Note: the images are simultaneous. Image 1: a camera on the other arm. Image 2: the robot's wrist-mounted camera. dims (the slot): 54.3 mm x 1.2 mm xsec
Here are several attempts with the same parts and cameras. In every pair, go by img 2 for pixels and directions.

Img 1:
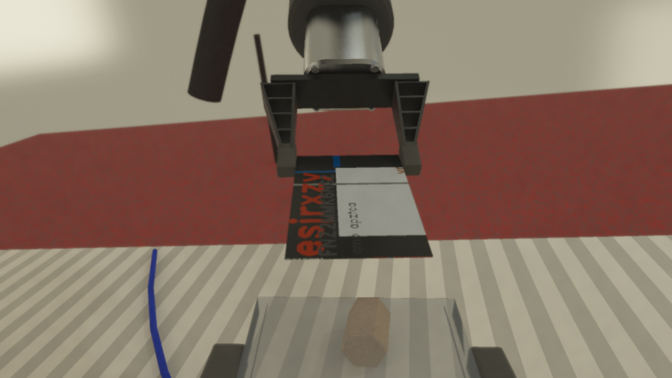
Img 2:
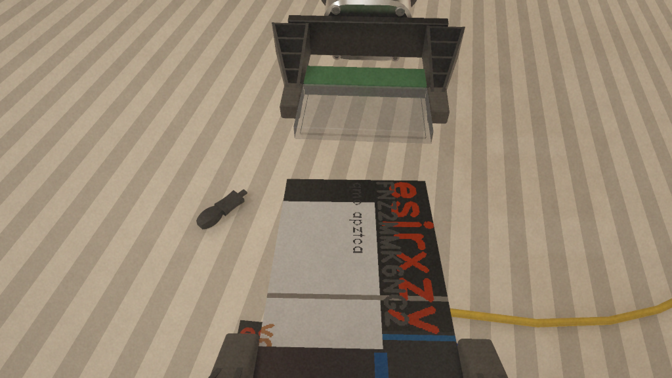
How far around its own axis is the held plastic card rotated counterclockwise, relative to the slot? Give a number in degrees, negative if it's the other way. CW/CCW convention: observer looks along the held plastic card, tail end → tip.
0
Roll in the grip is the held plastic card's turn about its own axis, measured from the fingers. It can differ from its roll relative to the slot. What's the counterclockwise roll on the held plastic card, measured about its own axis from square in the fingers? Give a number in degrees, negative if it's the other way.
0
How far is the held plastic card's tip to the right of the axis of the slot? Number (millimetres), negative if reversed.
-2
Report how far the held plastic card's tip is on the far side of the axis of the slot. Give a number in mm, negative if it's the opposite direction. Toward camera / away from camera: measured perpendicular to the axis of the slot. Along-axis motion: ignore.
+2
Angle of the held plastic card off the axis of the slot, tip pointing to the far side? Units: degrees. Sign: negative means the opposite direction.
+3
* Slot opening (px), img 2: (362, 135)
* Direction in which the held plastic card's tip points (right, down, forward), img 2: [0.03, -0.66, 0.75]

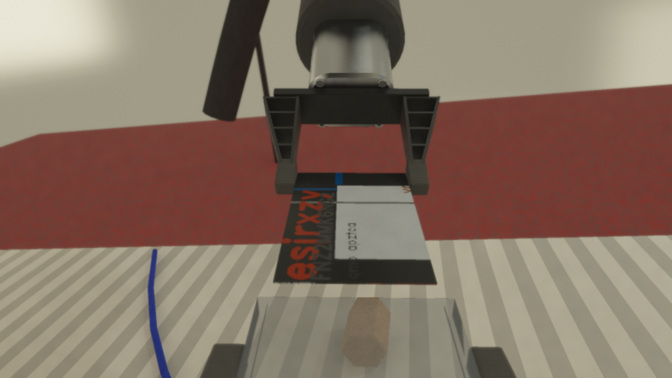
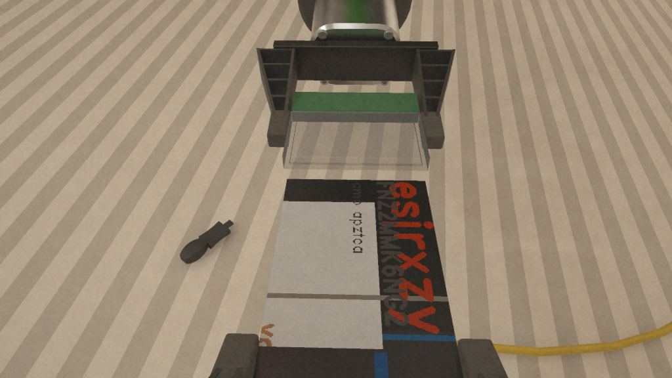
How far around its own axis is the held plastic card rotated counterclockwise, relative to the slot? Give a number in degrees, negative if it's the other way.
0
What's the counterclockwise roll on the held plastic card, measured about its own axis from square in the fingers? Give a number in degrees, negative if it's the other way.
0
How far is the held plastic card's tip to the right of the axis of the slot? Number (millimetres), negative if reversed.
0
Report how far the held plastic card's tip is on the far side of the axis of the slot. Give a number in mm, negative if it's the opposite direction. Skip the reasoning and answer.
0
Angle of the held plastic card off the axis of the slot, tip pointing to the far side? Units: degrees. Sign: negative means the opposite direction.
0
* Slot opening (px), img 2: (355, 164)
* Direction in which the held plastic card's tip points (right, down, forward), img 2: [0.03, -0.66, 0.75]

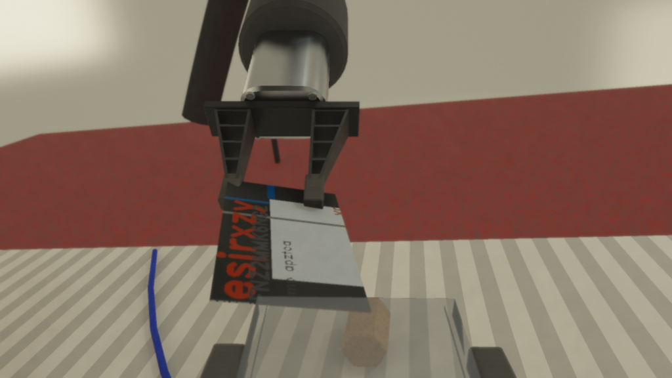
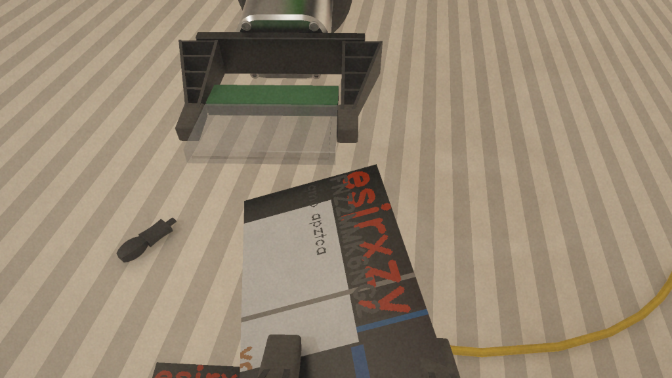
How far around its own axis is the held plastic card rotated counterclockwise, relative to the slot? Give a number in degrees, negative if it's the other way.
+13
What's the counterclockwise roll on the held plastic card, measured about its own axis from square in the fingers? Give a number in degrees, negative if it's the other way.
+13
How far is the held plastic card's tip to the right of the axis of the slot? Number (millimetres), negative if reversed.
+21
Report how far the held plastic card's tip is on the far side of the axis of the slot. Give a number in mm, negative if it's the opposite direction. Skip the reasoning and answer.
+2
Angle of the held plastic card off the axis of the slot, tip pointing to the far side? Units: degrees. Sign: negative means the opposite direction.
+3
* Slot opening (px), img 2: (259, 158)
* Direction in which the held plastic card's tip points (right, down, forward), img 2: [-0.14, -0.65, 0.75]

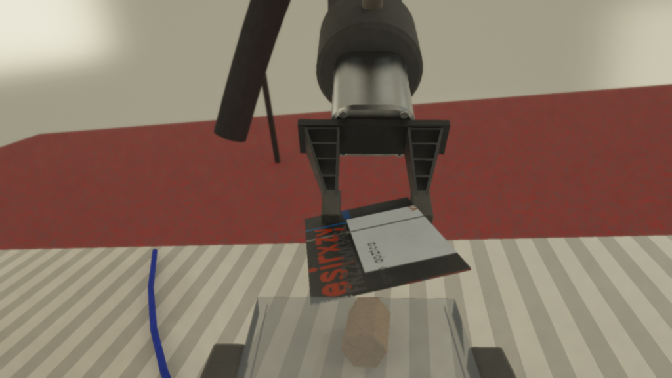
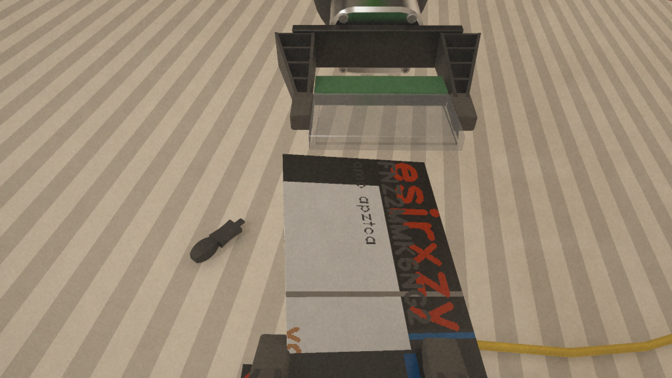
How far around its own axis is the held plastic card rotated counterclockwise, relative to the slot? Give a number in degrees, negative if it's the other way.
-10
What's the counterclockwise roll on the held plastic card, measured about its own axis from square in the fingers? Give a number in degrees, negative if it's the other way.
-11
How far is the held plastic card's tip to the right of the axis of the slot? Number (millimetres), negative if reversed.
-12
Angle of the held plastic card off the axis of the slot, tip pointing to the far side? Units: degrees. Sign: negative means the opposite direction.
-13
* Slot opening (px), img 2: (386, 143)
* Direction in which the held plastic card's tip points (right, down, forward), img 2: [-0.09, -0.78, 0.62]

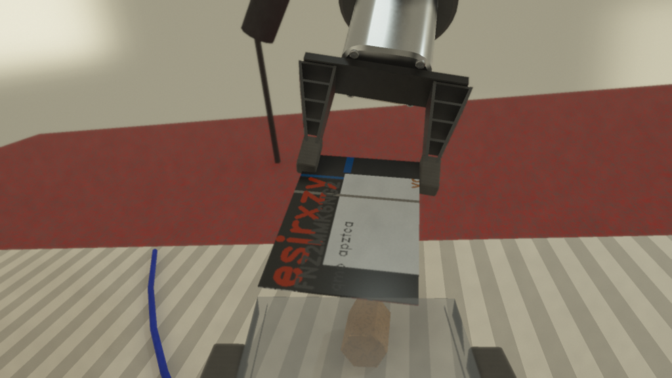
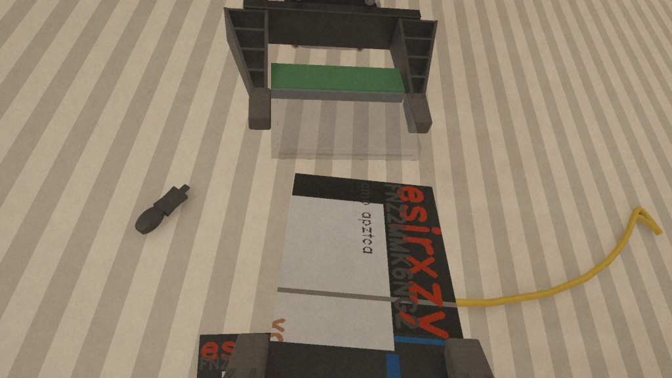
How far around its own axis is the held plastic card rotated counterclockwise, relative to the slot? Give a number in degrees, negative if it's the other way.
0
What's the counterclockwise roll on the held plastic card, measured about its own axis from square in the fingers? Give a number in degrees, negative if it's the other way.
-6
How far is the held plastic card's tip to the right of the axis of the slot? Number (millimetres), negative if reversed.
+5
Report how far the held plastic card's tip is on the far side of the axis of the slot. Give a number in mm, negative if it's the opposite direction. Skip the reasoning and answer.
+6
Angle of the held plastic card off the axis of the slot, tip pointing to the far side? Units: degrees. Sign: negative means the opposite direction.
+11
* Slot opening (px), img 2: (347, 154)
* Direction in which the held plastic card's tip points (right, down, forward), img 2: [0.03, -0.66, 0.75]
